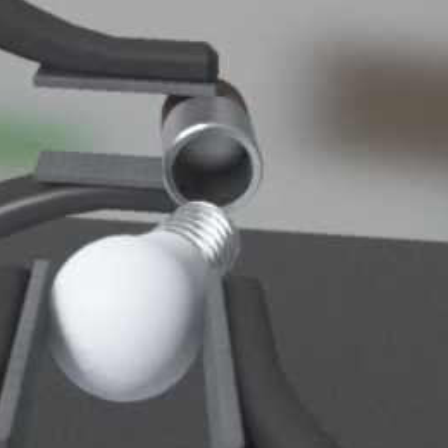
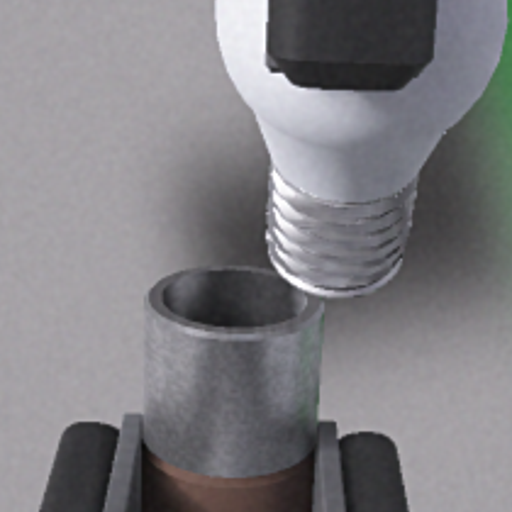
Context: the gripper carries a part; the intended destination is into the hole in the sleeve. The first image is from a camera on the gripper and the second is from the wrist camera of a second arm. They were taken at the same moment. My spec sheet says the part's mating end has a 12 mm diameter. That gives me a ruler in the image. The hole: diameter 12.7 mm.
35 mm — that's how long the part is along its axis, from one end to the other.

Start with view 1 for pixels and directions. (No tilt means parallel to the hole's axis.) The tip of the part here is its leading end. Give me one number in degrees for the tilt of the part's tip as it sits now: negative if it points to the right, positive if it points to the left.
-27°

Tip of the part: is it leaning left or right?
Right.

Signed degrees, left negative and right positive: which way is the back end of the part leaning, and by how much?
-27°

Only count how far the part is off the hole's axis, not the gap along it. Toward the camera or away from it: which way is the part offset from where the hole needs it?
Away

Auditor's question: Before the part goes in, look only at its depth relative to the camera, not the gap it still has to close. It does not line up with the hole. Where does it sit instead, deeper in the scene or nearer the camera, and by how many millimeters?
Deeper in the scene, 8.1 mm

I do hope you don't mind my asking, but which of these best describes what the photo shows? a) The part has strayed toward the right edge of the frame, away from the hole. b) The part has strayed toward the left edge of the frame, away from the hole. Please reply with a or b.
b

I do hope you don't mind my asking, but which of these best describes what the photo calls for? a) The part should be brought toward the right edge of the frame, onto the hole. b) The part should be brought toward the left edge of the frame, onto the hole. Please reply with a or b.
a

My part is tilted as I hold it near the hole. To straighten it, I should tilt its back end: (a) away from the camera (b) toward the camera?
a
